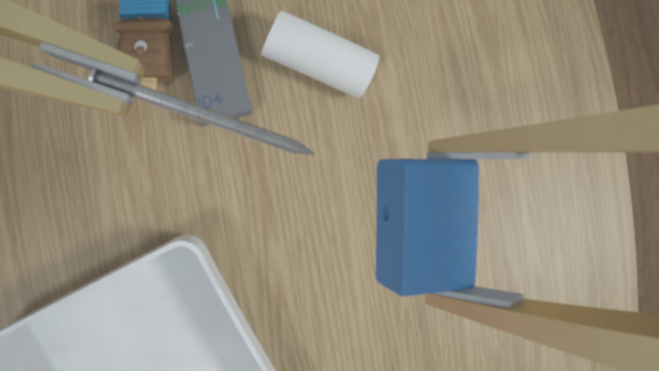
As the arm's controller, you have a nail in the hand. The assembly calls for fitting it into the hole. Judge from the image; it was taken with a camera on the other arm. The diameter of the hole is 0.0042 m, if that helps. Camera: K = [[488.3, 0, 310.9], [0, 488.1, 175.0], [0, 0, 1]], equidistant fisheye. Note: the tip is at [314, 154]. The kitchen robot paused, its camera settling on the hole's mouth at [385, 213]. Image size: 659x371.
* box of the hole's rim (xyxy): [382, 205, 388, 221]
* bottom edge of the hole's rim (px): [385, 221]
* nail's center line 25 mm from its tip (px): [222, 121]
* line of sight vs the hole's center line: 67°
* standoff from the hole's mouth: 20 mm
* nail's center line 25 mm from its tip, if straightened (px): [216, 153]
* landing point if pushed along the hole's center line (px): [385, 154]

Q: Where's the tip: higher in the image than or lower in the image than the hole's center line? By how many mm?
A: higher, 16 mm

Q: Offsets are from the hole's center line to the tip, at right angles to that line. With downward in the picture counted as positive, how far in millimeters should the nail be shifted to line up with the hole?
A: +16 mm

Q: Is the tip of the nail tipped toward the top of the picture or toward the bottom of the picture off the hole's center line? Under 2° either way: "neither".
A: down

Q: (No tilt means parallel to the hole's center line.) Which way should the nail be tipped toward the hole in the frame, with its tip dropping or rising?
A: rising
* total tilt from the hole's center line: 19°
